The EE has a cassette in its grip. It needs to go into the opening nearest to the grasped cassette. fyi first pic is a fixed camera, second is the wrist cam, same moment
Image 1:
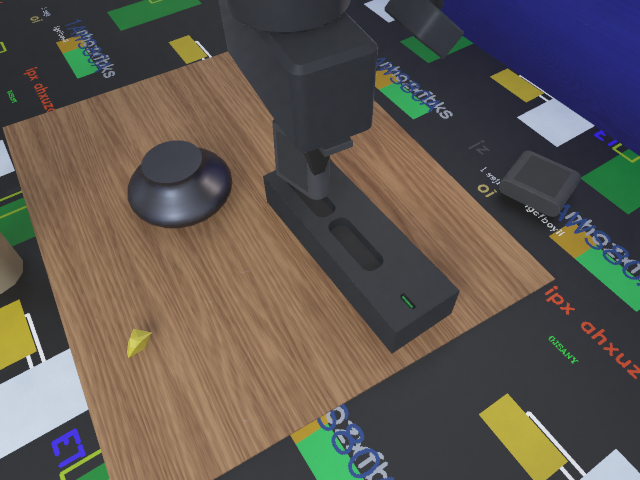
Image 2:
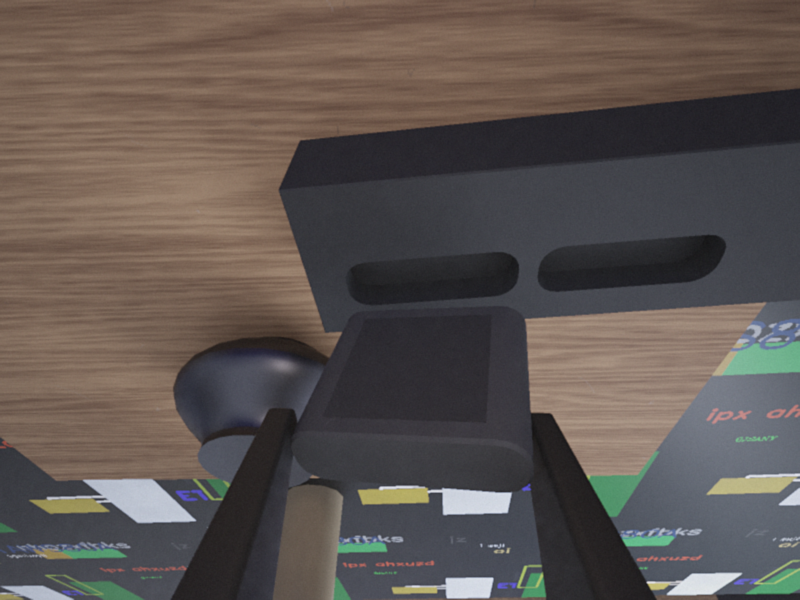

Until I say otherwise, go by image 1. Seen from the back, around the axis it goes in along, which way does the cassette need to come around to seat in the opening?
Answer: Clockwise

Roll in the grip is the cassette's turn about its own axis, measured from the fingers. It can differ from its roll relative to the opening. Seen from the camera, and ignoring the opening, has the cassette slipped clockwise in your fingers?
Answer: No

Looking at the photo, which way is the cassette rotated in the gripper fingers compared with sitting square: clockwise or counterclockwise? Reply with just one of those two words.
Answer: counterclockwise

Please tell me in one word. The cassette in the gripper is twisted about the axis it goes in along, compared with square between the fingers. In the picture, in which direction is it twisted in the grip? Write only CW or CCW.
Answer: CCW

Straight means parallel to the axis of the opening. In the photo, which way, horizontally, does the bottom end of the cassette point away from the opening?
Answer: Left

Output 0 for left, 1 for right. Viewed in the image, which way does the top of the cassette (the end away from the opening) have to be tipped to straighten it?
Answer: 0

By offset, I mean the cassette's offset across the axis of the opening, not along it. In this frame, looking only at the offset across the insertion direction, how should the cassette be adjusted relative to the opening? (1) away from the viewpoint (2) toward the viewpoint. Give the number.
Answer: 1

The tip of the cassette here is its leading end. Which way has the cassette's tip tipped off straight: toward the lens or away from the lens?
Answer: Toward the lens, by 13°.

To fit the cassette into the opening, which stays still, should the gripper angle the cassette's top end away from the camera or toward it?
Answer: Angle the top end 13 degrees toward the camera.

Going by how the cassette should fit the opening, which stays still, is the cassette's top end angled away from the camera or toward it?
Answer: The top end is angled 13 degrees away from the camera.

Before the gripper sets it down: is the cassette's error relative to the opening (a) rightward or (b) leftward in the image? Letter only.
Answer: b

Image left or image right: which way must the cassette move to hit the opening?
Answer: Image right

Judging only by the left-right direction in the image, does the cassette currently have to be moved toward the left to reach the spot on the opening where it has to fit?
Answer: No
